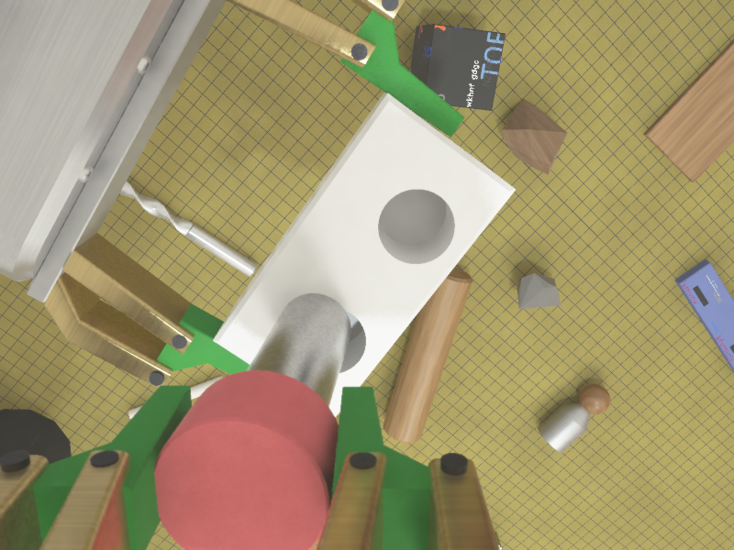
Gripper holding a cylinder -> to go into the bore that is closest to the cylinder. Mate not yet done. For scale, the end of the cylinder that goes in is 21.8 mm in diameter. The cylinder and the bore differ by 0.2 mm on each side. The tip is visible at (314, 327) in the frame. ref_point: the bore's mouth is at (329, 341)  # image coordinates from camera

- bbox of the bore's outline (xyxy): [293, 306, 366, 374]
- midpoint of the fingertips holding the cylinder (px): (267, 418)
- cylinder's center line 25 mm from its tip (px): (299, 362)
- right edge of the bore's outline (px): (365, 347)
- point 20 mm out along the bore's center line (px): (325, 368)
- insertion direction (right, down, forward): [0.01, -0.28, 0.96]
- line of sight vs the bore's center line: 22.1°
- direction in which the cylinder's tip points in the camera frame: [0.09, -0.30, 0.95]
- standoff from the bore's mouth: 1.1 mm
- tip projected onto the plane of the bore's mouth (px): (315, 326)
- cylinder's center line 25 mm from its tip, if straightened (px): (307, 361)

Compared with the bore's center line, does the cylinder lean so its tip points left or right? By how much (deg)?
right, 4.4°

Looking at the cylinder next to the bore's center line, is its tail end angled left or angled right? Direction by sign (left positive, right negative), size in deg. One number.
4.4

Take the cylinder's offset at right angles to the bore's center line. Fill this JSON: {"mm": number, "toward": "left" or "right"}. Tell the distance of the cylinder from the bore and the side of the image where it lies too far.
{"mm": 5.2, "toward": "left"}

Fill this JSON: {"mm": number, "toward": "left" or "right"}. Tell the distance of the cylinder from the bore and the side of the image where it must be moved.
{"mm": 5.2, "toward": "right"}

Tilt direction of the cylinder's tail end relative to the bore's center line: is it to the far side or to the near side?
far side

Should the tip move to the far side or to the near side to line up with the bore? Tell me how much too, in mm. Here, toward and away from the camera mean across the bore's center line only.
far side, 3.8 mm
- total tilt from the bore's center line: 4.7°
